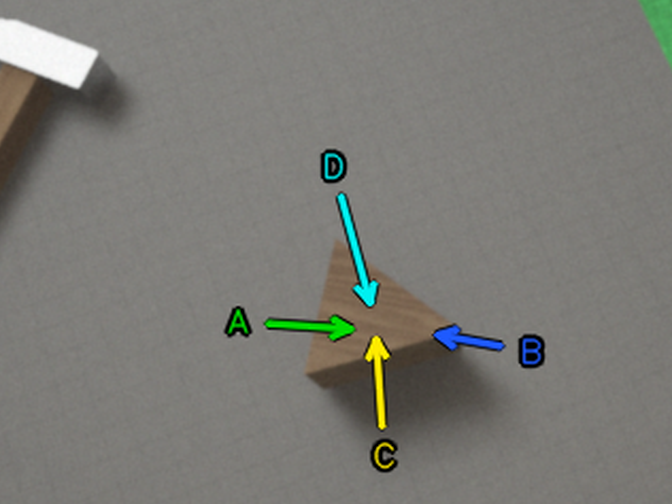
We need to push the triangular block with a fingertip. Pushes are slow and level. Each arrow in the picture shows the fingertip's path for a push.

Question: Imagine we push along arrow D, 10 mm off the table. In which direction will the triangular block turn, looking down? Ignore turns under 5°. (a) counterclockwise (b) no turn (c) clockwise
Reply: a
